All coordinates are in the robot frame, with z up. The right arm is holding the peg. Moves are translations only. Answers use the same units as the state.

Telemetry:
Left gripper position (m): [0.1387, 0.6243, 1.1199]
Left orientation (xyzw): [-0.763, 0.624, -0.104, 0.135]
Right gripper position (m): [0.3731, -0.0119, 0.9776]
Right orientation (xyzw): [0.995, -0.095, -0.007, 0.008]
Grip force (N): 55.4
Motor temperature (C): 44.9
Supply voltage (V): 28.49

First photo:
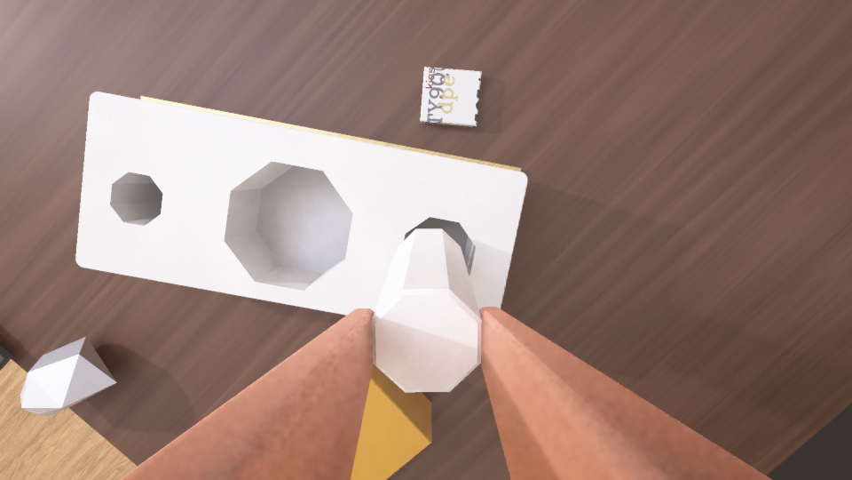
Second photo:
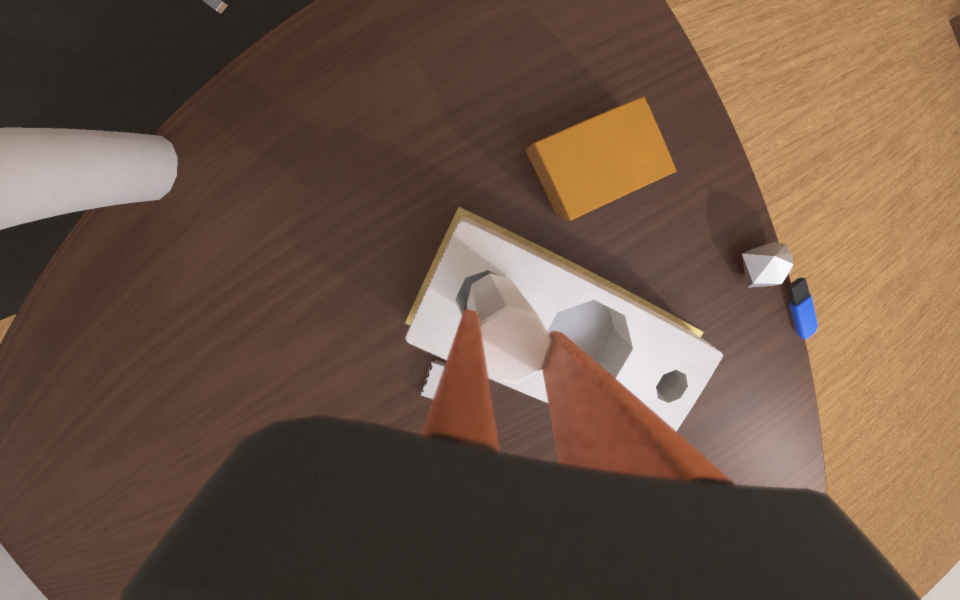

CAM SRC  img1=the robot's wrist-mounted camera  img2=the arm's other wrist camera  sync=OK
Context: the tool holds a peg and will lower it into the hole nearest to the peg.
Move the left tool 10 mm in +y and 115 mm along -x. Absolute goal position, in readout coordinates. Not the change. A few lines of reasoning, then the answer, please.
Now at [0.1387, 0.6243, 1.1199]
Move by [-0.1150, 0.0100, 0.0000]
x: 0.1387 - 0.1150 = 0.0237
y: 0.6243 + 0.0100 = 0.6343
z: 1.1199 + 0.0000 = 1.1199
Answer: [0.0237, 0.6343, 1.1199]
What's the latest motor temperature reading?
44.9 C
